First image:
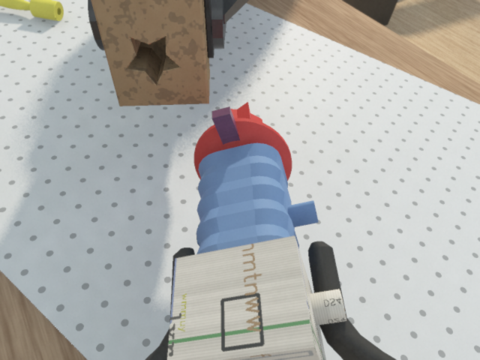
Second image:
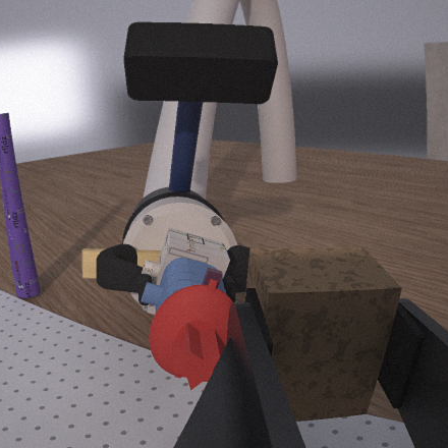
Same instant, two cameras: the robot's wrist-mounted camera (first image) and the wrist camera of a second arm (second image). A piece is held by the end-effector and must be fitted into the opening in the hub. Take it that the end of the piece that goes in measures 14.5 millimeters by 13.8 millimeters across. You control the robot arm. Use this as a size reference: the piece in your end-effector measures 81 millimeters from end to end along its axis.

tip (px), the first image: [240, 118]
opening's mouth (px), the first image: [151, 60]
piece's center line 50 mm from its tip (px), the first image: [249, 243]
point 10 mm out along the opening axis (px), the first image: [147, 76]
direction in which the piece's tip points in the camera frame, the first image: [-0.04, -0.74, 0.67]
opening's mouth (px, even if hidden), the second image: [303, 316]
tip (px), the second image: [198, 371]
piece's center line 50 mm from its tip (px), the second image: [189, 298]
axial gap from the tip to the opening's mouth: 3.2 mm
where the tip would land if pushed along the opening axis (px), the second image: [199, 378]
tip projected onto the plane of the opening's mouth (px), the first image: [239, 113]

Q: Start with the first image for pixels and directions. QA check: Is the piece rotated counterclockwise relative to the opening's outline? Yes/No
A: Yes

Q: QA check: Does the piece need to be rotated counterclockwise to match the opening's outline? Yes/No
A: No

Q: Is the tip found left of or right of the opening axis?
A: right

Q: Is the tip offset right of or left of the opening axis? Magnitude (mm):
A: right, 29.7 mm

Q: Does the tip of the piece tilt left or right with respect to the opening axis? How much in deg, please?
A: left, 1°

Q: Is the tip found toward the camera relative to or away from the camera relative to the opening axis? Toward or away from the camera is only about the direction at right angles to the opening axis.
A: away

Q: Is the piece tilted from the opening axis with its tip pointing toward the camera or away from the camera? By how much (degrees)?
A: toward, 4°

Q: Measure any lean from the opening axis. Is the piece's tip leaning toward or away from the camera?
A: It's leaning toward the camera.
